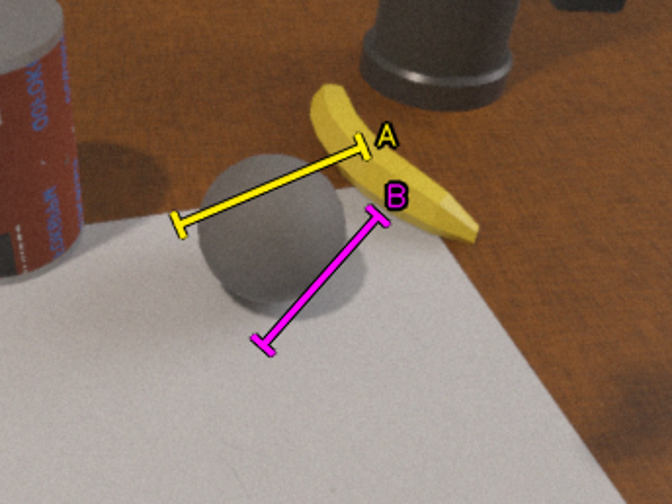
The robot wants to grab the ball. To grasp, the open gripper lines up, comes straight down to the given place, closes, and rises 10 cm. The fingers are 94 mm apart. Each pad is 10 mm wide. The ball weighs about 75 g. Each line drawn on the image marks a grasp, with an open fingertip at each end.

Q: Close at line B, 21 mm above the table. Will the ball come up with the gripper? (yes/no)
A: no
